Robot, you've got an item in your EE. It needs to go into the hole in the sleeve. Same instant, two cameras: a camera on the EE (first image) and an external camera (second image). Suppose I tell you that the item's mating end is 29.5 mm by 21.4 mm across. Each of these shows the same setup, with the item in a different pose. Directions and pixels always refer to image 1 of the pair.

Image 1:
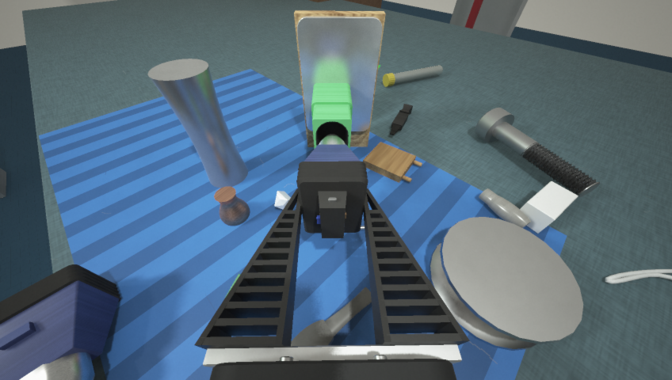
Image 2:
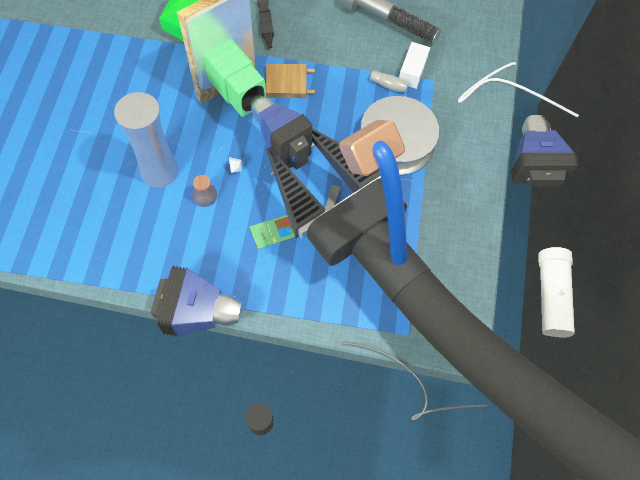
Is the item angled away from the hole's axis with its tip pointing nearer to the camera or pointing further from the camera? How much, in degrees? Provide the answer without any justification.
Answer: 0°
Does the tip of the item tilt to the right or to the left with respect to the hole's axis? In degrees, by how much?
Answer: 0°
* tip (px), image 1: (332, 143)
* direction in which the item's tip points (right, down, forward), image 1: [-0.01, -0.75, 0.67]

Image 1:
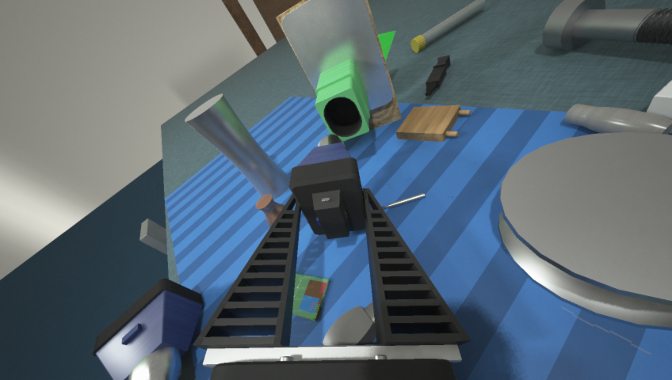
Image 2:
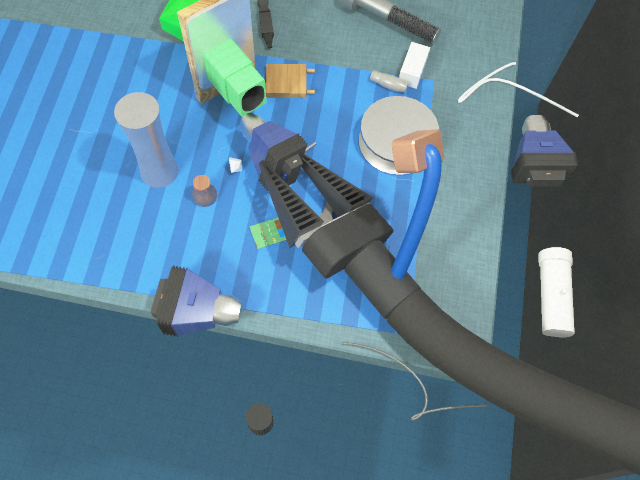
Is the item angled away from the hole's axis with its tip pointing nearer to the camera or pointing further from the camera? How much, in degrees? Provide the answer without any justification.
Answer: nearer, 2°
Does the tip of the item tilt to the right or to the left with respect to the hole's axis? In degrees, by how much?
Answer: left, 4°
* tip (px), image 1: (332, 143)
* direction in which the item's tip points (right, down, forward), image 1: [-0.01, -0.75, 0.67]

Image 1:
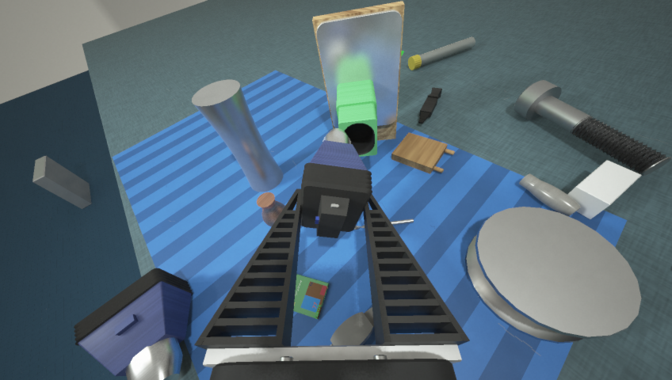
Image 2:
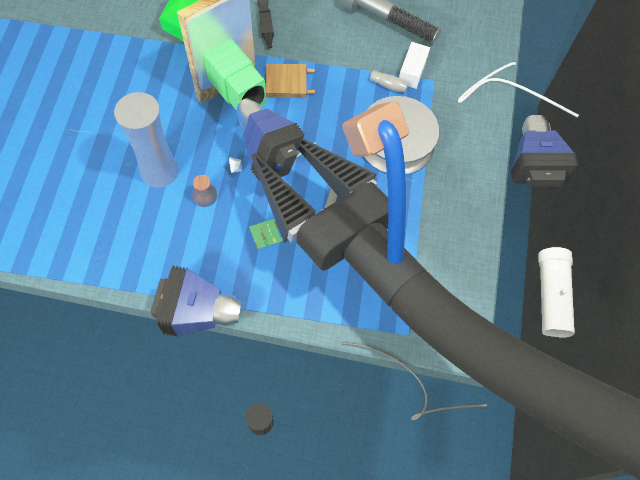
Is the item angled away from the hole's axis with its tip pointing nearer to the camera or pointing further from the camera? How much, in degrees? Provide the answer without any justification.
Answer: nearer, 3°
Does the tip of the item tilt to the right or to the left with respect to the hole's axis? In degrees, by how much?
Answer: right, 2°
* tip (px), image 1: (336, 137)
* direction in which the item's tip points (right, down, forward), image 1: [0.05, -0.82, 0.57]
